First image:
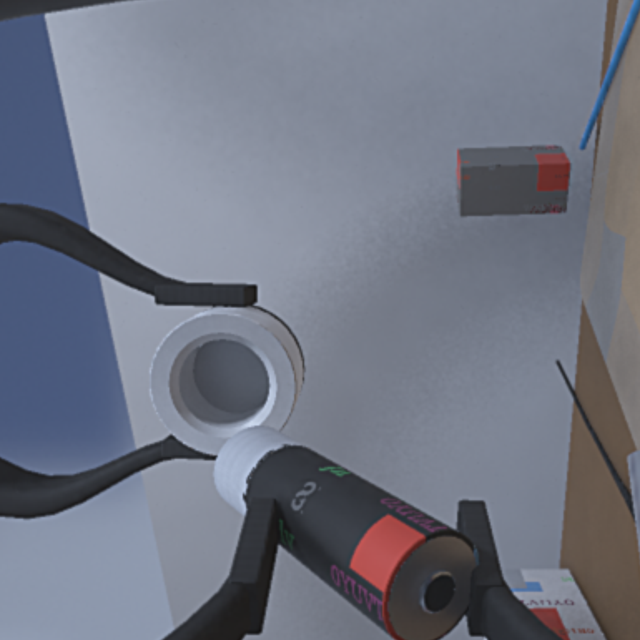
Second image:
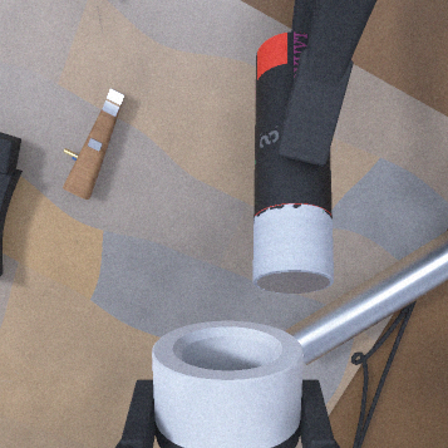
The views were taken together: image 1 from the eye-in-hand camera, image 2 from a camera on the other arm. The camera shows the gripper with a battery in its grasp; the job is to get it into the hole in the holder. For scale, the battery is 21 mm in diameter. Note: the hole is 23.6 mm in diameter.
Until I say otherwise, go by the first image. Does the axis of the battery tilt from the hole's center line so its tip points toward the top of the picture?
yes
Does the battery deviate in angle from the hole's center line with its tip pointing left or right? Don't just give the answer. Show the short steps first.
Tip at (253, 466)
50 mm back along its center line: (368, 544)
If it were straight, that would be at (210, 556)
The difference has a component of 152.6 px right
At about 5.45 px/mm, that's 152.6 / 5.45 = 28.0 mm
Its rear end leans asin(28.0 / 50) = 34° that way, so its tip points left
Answer: left
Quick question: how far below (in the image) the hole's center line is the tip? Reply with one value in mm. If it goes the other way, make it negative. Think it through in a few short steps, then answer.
Tip at (253, 466), hole at (222, 386)
Gap along the axis ≈ 13.7 mm
Pushed straight in, it lands at (262, 450)
Its miss has a component of 64.3 px toward the bottom of the picture
Scale that way ≈ 3.74 px/mm
Offset = 64.3 / 3.74 = 17.2 mm
Answer: +17.2
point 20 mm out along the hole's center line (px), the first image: (205, 404)
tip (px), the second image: (293, 283)
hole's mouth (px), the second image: (227, 346)
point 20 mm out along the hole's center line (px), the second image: (227, 270)
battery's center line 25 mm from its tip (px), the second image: (292, 195)
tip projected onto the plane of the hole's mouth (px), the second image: (291, 332)
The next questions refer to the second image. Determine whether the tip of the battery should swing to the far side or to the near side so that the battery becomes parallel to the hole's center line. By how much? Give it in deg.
34° to the far side
